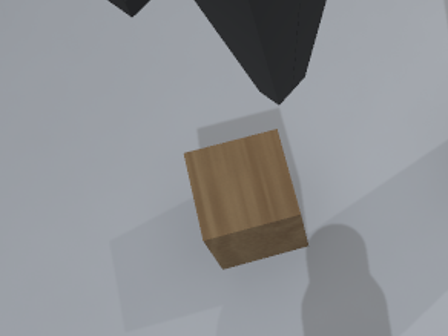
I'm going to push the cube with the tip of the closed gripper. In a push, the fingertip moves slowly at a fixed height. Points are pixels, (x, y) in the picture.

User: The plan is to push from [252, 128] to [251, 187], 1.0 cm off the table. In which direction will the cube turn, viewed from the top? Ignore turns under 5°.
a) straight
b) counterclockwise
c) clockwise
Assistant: a
